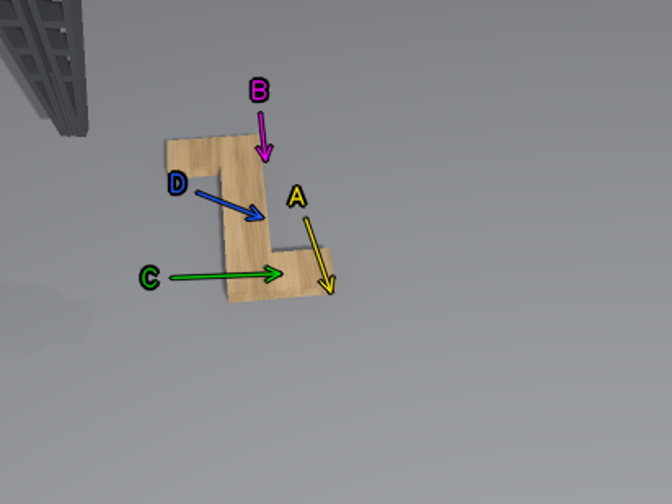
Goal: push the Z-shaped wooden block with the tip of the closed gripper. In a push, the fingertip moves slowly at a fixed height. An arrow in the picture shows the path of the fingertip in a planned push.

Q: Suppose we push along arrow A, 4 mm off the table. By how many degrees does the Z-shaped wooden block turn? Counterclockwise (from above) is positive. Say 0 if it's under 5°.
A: -12
